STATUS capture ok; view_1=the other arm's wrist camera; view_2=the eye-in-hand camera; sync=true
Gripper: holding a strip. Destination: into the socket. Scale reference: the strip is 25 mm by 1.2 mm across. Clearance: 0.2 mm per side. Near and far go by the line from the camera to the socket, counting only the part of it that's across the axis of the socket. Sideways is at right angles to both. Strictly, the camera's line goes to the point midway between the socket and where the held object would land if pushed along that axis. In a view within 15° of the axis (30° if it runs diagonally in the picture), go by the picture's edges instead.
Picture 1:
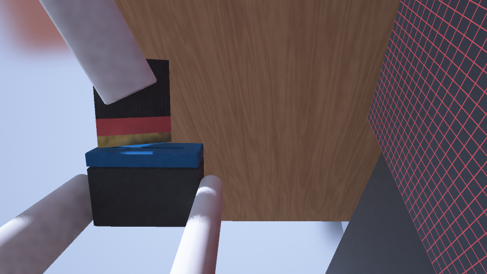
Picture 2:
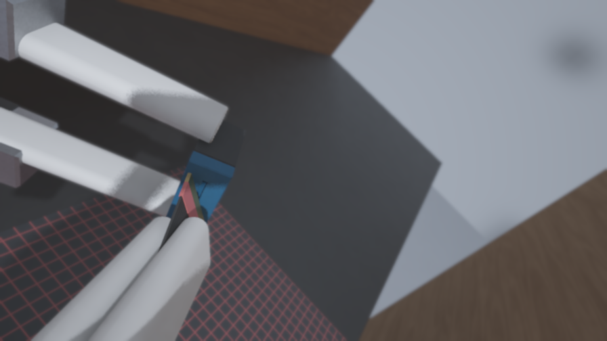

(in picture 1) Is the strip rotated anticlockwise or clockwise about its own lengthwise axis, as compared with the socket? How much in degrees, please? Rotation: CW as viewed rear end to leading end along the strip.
anticlockwise, 27 deg
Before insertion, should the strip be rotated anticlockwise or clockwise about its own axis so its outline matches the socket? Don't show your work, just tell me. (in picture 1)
clockwise
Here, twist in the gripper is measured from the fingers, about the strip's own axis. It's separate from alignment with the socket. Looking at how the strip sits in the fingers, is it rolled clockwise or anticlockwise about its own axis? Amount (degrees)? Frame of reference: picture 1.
0 deg
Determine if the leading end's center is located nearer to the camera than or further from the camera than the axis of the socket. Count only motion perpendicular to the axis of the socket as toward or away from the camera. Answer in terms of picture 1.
further
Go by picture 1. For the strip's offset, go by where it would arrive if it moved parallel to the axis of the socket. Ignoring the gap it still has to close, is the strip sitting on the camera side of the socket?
No
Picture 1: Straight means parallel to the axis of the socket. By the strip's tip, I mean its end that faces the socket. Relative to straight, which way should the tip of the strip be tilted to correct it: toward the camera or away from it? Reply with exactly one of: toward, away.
away
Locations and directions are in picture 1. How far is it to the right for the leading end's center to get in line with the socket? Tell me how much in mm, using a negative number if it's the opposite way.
4
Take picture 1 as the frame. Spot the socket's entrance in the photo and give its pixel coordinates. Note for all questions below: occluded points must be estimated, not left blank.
(148, 147)
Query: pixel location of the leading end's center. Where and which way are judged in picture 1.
(136, 144)
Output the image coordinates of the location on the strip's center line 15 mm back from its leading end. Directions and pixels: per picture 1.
(134, 103)
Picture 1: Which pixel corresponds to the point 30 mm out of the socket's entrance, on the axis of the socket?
(142, 63)
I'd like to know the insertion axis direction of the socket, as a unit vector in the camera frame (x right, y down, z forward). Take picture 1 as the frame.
[-0.01, 0.98, 0.21]
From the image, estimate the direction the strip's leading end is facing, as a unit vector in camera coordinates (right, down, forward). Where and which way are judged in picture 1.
[-0.02, 0.99, 0.17]
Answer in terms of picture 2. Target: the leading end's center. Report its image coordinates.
(197, 199)
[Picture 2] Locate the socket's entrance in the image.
(193, 204)
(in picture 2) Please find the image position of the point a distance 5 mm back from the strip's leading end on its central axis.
(193, 210)
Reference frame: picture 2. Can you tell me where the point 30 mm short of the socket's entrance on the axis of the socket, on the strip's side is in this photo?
(162, 282)
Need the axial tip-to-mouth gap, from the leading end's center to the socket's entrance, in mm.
1 mm
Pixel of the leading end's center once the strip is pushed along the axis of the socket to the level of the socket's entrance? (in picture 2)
(197, 197)
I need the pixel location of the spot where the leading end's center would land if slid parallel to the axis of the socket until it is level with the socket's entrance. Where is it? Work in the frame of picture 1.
(137, 147)
